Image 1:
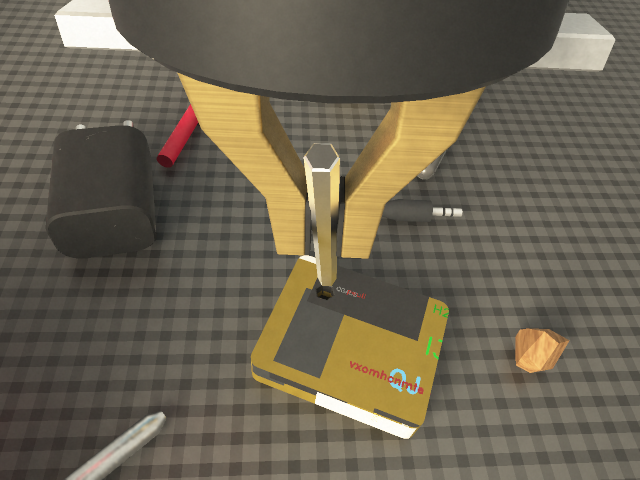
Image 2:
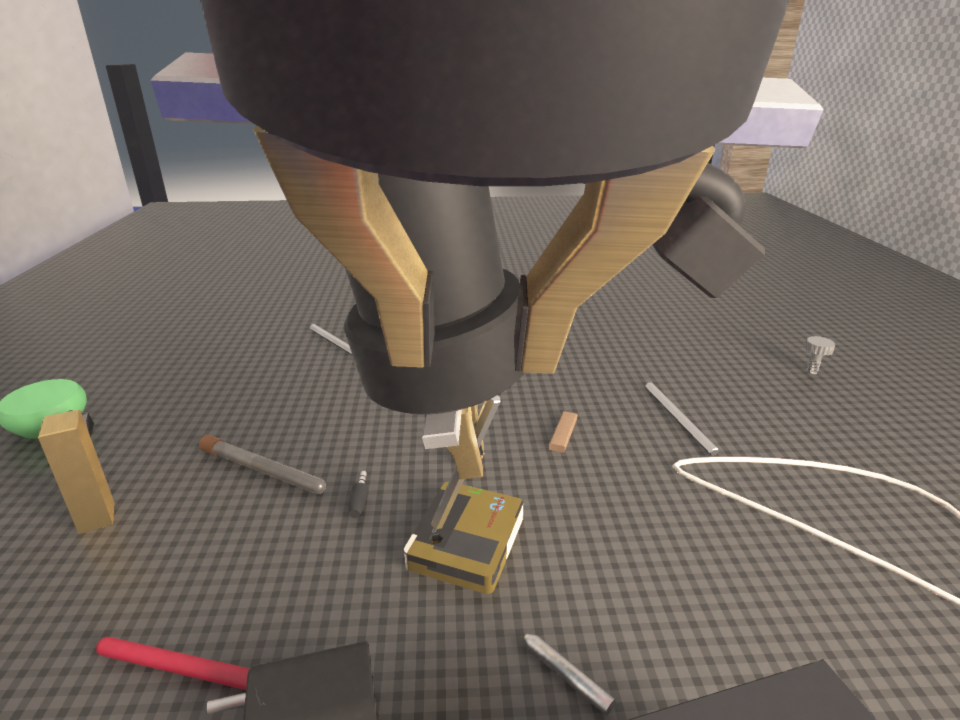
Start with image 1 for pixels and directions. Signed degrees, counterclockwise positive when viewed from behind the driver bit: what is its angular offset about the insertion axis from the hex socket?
+18
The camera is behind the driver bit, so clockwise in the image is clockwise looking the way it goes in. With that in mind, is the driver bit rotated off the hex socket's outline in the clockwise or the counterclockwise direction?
It's rotated off in the counterclockwise direction.
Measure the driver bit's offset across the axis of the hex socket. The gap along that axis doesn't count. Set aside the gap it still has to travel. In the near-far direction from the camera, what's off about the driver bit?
It's too near the camera.
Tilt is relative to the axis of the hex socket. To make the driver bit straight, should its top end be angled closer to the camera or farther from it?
It should be angled farther from the camera.
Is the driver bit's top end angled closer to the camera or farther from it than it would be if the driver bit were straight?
It's angled closer to the camera.
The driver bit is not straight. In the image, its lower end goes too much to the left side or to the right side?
right
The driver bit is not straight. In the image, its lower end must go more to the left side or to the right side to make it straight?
left
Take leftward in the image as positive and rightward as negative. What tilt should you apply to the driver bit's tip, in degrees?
3°
